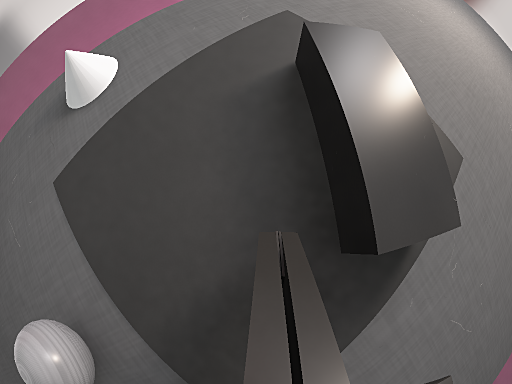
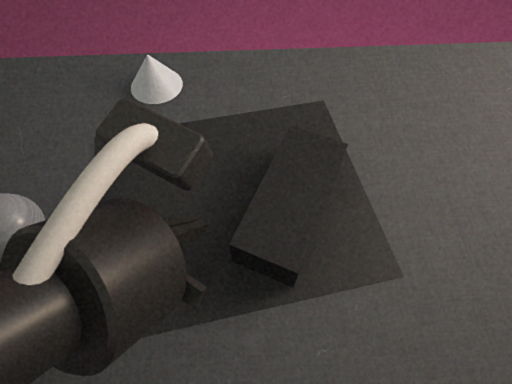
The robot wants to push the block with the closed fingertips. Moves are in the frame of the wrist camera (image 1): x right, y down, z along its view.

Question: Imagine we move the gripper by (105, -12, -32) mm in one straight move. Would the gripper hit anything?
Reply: Yes.
